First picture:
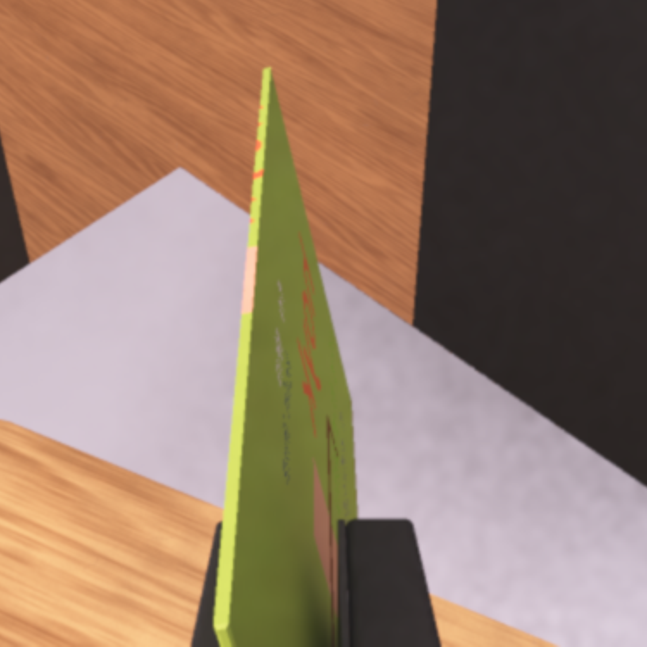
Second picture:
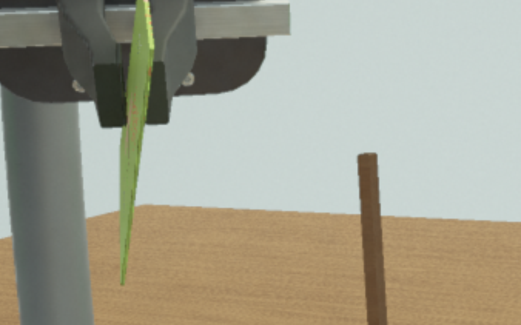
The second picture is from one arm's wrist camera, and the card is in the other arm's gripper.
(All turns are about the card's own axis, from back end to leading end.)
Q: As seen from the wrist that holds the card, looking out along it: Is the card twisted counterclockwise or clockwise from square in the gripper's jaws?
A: Counterclockwise
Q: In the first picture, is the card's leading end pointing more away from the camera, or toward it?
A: Away
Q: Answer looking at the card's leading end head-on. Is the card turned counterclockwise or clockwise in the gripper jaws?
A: Clockwise
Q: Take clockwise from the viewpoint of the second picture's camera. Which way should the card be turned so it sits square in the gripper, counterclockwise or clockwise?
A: Counterclockwise
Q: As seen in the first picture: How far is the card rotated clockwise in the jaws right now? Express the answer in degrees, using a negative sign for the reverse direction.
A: -11.4
